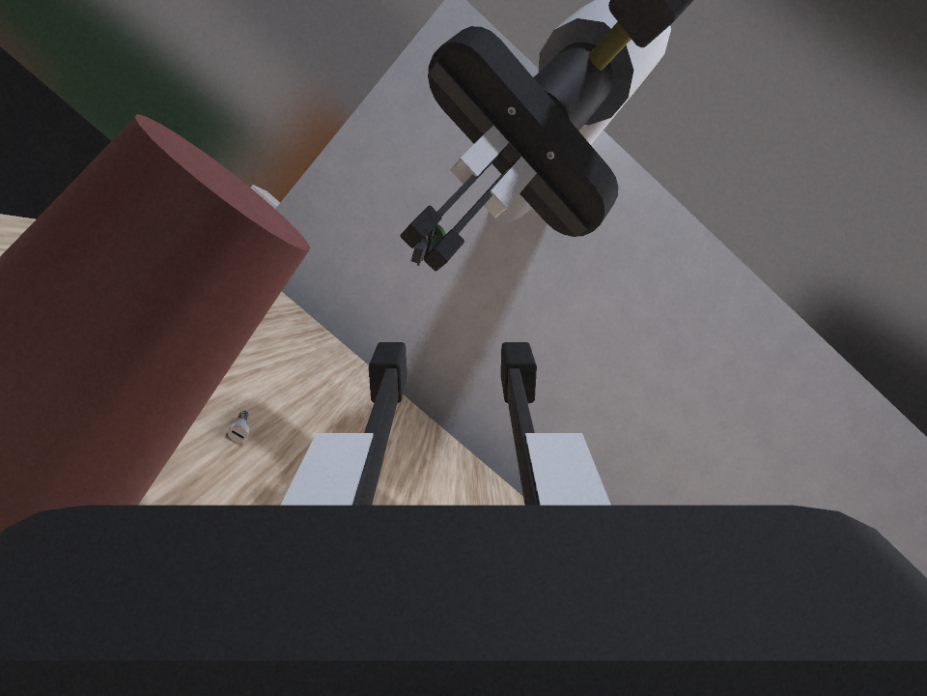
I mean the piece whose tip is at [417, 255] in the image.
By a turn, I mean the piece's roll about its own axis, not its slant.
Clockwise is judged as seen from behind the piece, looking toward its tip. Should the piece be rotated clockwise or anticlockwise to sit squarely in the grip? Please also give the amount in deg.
anticlockwise, 28°
